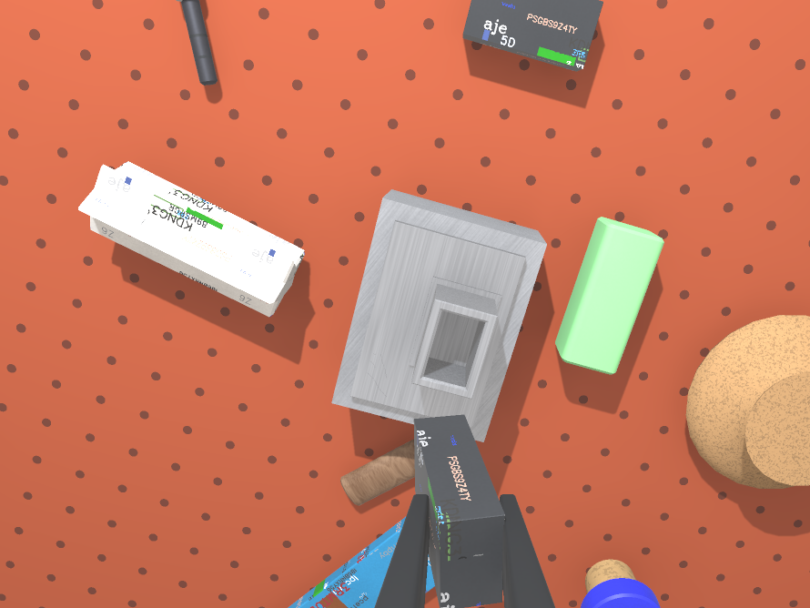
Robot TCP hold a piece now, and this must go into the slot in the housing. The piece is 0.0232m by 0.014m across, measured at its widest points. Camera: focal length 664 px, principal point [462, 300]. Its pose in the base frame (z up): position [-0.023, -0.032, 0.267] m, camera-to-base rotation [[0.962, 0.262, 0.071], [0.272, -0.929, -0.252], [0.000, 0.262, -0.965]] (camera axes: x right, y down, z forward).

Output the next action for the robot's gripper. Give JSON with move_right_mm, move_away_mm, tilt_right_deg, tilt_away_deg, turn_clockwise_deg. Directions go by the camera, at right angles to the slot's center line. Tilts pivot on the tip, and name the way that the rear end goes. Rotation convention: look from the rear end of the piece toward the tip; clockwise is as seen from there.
{"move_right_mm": 2.7, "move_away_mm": -15.4, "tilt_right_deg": -11, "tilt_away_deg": -3, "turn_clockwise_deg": 16}
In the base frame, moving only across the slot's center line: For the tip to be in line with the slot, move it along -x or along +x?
-x
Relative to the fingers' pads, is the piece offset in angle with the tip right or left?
left
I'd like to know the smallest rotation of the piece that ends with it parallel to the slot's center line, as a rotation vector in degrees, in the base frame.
[0, -11, 0]
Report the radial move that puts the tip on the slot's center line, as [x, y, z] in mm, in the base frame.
[-0.7, 15.6, 0.0]
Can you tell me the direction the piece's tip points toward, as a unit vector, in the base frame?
[-0.20, 0.01, -0.98]
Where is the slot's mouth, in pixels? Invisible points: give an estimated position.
[453, 350]
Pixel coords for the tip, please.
[439, 453]
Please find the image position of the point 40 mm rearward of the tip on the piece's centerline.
[467, 548]
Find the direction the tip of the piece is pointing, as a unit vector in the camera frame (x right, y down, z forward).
[-0.19, -0.31, 0.93]
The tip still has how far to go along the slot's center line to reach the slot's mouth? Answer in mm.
43 mm
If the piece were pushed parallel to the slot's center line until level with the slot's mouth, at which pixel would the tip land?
[443, 392]
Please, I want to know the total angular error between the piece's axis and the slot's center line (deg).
11°
